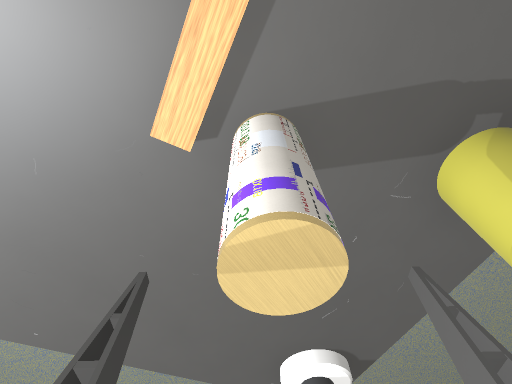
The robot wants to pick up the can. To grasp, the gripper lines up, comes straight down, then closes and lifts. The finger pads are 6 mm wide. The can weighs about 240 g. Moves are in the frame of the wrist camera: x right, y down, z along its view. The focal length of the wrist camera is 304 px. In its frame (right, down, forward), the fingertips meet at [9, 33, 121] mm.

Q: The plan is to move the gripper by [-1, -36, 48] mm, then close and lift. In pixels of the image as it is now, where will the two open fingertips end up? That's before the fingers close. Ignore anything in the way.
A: [176, 188] and [364, 184]

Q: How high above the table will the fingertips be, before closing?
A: 76 mm

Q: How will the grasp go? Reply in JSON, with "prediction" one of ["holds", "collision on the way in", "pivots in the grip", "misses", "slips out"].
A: {"prediction": "holds"}
